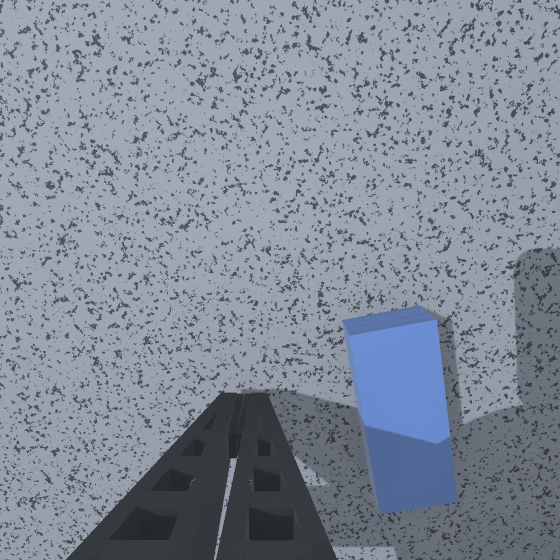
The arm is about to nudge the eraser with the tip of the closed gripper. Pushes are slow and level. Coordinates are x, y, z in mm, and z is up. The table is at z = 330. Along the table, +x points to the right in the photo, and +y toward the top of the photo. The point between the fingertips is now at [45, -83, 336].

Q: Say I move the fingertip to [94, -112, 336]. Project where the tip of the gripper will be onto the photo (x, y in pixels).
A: [423, 500]

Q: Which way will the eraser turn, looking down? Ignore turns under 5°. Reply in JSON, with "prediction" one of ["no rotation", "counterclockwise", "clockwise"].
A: {"prediction": "counterclockwise"}
